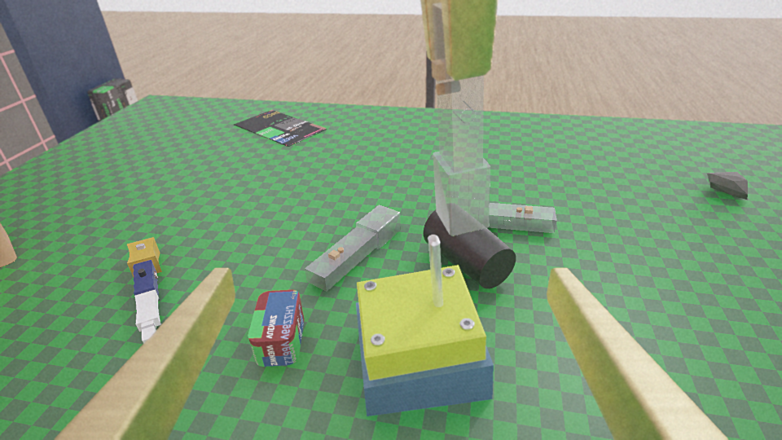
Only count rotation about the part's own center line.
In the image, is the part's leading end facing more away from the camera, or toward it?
Away

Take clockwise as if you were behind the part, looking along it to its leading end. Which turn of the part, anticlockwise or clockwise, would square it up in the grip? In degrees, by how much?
0 deg
